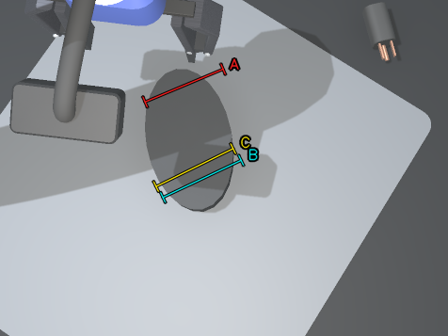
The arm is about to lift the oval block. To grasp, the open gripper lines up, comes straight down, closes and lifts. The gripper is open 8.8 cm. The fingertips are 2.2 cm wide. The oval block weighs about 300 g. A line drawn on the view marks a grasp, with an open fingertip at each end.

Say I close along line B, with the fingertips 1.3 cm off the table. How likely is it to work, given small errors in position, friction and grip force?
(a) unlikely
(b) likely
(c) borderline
b
